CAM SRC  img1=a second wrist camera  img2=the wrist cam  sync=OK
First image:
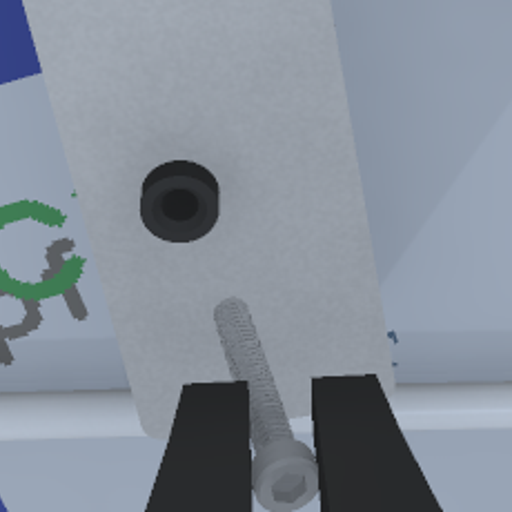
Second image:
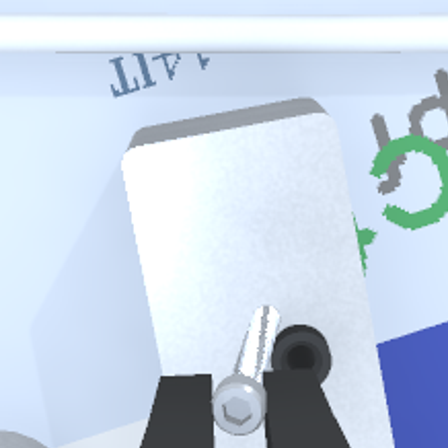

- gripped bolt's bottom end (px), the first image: (230, 311)
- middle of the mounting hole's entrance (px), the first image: (179, 209)
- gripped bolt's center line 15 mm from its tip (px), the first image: (259, 400)
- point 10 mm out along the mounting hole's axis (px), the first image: (177, 264)
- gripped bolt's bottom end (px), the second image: (266, 318)
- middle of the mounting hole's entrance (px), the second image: (301, 361)
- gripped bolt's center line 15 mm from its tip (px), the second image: (251, 364)
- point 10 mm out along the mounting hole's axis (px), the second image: (308, 389)
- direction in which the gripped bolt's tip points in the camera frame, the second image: [0.14, -0.12, 0.98]
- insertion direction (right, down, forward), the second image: [-0.04, -0.07, 1.00]
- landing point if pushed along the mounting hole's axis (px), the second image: (263, 302)
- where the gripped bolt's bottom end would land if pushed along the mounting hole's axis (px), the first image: (229, 274)
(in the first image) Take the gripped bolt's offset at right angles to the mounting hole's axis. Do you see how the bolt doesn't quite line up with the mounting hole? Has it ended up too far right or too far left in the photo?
It's ended up too far right.
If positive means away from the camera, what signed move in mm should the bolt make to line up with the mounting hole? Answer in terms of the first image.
-8.7 mm
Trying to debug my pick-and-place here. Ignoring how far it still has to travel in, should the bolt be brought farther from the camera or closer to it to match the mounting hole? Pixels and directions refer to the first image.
Closer
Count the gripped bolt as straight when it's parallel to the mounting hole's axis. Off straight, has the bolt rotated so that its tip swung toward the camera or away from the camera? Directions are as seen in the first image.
Away from the camera
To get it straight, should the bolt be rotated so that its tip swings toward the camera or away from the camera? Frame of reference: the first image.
Toward the camera
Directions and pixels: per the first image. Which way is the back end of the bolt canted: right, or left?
It's canted right.
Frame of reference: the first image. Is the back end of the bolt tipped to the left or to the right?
right
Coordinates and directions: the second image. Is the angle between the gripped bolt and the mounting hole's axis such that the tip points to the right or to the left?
right
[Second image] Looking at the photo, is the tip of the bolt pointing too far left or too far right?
It's pointing too far right.
